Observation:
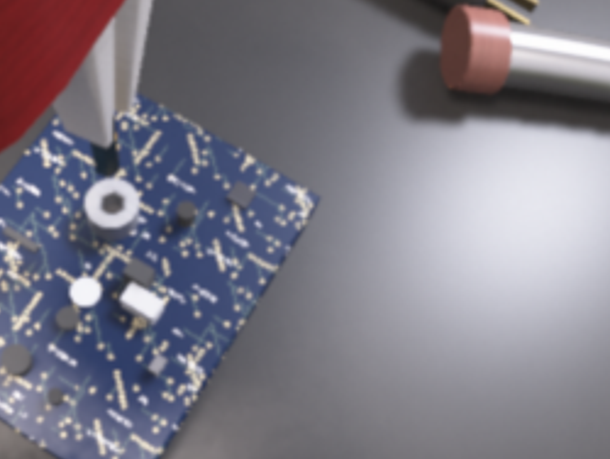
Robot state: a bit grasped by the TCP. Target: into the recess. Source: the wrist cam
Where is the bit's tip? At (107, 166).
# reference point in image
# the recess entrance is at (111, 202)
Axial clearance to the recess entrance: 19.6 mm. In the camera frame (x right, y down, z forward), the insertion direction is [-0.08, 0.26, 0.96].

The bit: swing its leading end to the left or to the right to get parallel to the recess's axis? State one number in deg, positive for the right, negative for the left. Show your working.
Leading end at (107, 166)
10 mm back along its center line: (104, 146)
If it were straight, that would be at (105, 146)
The difference has a component of 0.9 px to the left
At about 4.47 px/mm, that's 0.9 / 4.47 = 0.2 mm
Its top leans asin(0.2 / 10) = 1° that way, so its leading end points to the right
=> -1
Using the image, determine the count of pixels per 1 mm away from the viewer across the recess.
3.5
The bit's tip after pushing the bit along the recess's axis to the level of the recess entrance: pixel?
(111, 201)
